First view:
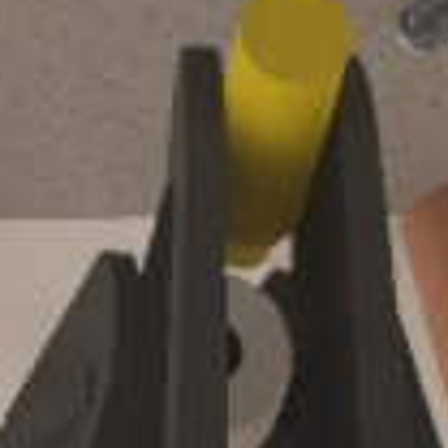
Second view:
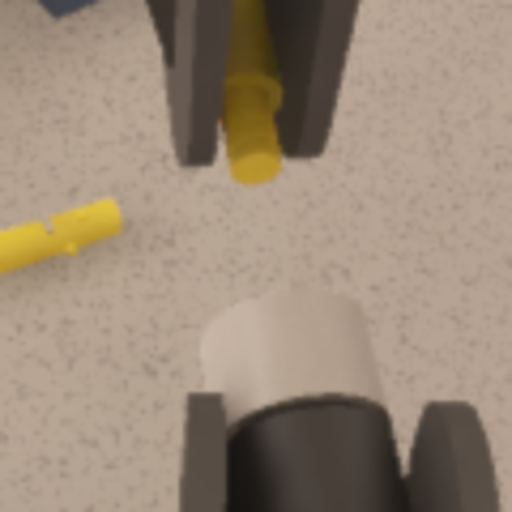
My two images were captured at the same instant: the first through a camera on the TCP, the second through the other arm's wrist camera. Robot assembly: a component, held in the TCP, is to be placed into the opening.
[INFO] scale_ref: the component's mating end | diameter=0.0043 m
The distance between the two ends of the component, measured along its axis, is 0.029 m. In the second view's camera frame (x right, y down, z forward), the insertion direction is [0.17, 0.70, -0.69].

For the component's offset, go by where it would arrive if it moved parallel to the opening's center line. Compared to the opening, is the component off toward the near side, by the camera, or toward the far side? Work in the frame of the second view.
Toward the far side, 2.2 mm.

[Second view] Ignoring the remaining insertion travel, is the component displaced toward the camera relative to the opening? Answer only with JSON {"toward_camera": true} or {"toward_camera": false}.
{"toward_camera": false}
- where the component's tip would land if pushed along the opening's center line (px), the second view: [288, 345]
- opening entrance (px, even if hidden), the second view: [283, 330]
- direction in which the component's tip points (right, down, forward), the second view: [0.17, 0.70, -0.69]
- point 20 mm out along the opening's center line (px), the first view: [240, 246]
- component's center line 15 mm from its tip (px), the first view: [266, 143]
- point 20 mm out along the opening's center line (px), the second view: [243, 112]
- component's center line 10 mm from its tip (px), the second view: [238, 75]
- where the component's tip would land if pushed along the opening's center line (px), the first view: [221, 321]
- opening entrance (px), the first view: [214, 350]

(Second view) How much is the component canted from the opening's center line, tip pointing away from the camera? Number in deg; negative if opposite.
0
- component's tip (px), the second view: [256, 169]
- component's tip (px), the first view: [242, 239]
